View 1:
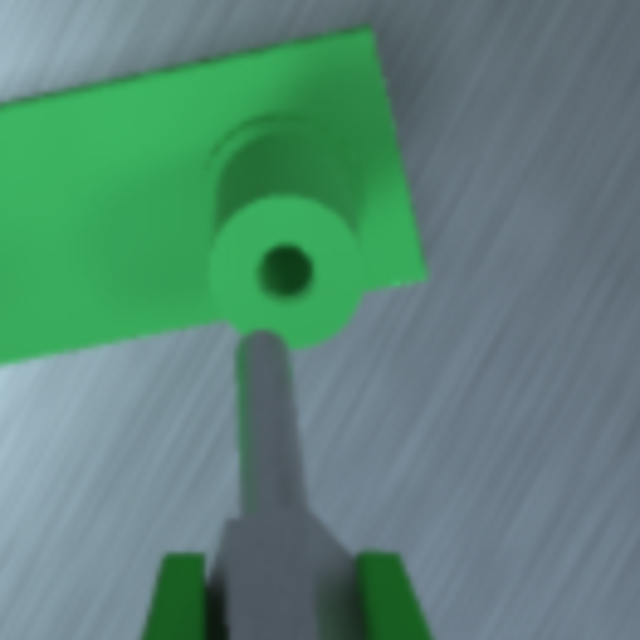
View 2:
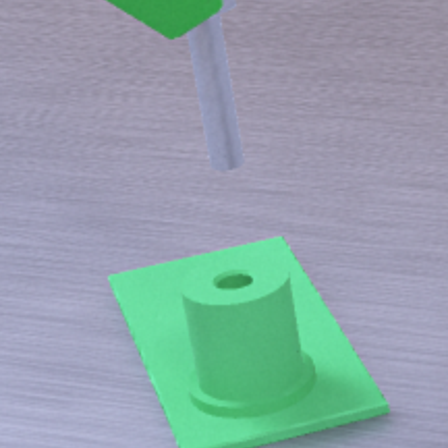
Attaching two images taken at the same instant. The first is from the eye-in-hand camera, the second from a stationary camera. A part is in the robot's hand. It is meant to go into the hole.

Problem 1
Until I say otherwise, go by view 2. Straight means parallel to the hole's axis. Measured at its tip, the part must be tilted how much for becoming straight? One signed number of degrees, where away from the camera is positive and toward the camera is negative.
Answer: -2°

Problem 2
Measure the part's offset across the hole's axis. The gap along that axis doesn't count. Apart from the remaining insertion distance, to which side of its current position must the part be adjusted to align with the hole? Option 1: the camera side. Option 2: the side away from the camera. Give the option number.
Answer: 1

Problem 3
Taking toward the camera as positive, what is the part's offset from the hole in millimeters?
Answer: -3 mm

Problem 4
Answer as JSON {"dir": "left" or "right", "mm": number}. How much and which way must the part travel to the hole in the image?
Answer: {"dir": "left", "mm": 2}

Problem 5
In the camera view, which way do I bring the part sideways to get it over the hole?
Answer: To the left
